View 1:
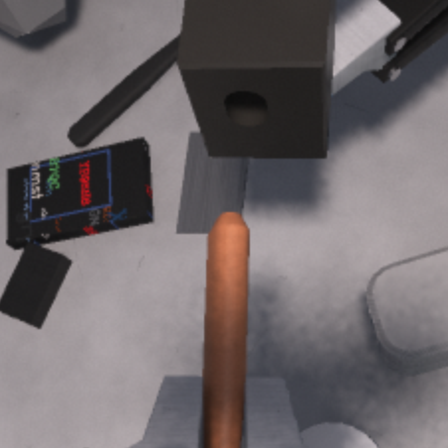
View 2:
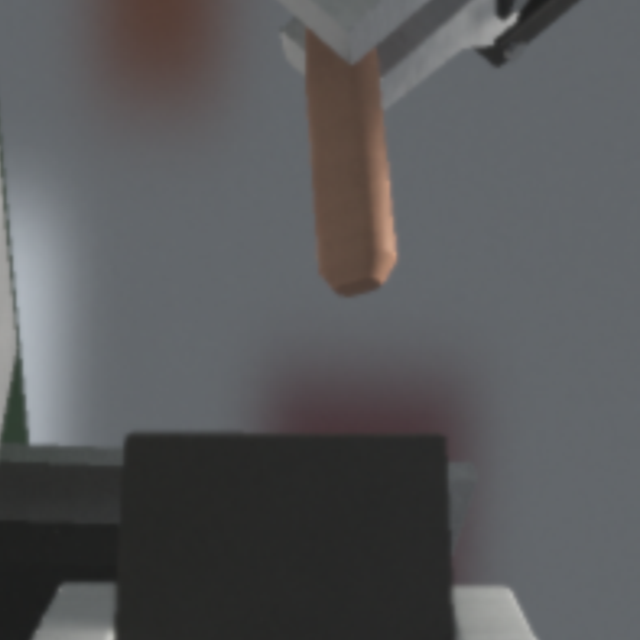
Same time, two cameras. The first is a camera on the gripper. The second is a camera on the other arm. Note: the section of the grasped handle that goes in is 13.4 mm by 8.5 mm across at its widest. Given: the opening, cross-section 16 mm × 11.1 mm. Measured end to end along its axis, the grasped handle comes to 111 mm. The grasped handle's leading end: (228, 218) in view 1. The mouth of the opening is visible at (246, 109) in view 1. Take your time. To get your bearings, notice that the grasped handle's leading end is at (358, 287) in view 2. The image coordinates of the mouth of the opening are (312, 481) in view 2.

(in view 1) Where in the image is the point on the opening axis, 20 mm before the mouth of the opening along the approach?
(239, 178)

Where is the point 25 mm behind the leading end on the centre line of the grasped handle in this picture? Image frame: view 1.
(225, 319)

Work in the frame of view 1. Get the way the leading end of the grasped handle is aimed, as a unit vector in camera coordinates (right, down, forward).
[0.03, -0.99, 0.17]

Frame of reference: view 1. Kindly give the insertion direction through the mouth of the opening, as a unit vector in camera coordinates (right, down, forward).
[0.10, -0.97, 0.22]

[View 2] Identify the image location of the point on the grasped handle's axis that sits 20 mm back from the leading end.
(350, 181)

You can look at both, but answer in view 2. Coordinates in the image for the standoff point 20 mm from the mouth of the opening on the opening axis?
(312, 365)

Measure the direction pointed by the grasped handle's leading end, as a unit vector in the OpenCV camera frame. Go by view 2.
[0.05, 0.96, -0.26]

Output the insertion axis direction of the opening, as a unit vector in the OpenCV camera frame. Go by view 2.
[-0.01, 0.95, -0.32]

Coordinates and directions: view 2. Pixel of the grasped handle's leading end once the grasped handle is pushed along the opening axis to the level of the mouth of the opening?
(361, 482)

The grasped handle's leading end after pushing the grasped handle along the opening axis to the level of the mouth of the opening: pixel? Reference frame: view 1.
(241, 91)

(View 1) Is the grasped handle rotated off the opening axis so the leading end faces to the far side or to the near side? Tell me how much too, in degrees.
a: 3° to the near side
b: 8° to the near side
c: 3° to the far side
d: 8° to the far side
a

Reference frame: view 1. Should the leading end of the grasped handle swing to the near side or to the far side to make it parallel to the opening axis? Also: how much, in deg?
3° to the far side

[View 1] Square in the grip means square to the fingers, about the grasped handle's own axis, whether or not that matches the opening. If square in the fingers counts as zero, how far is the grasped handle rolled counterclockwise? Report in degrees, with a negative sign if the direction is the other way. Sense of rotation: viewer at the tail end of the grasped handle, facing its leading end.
-19

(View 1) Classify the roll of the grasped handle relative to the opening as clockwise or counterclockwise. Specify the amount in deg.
28° clockwise

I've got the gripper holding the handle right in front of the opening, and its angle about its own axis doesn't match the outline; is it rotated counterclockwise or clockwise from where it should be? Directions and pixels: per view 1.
It's rotated 28° clockwise from where it should be.

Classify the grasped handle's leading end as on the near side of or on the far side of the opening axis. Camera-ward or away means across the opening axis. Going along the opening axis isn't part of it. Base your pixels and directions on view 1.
Near side

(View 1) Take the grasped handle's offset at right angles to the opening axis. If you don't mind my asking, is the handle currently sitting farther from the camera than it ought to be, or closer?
closer

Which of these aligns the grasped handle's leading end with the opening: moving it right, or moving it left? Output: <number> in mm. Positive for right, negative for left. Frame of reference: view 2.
-8

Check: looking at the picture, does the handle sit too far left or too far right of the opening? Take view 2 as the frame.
Too far right

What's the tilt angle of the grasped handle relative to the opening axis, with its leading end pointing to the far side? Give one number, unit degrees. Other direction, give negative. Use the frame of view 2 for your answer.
3

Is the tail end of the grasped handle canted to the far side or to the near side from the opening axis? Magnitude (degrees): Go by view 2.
3° to the near side
